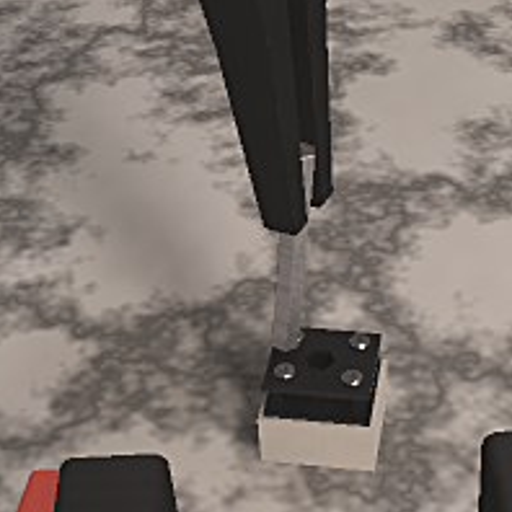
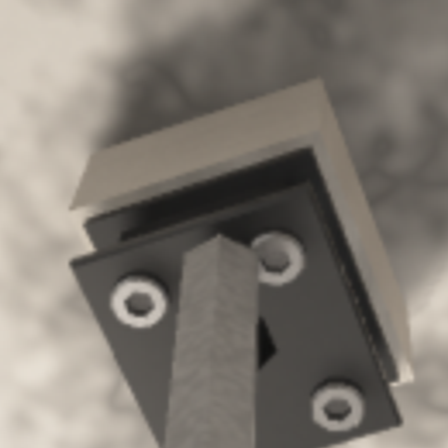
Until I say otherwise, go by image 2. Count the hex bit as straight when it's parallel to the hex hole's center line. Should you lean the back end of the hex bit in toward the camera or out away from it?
toward
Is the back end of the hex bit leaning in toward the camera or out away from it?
away
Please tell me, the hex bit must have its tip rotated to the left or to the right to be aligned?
To the right.
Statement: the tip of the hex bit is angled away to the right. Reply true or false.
false
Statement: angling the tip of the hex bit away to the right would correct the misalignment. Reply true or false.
true
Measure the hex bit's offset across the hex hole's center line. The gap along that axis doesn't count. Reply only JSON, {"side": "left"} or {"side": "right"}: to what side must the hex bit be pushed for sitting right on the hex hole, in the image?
{"side": "right"}
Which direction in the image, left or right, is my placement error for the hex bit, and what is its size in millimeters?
Left, 2 mm
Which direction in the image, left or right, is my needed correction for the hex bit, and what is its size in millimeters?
Right, 2 mm
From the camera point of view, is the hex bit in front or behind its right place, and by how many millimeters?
In front, 10 mm
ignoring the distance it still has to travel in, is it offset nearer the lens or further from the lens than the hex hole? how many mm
nearer the lens, 10 mm
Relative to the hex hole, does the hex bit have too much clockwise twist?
Yes.
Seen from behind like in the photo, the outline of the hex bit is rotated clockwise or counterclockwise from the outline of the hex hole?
clockwise
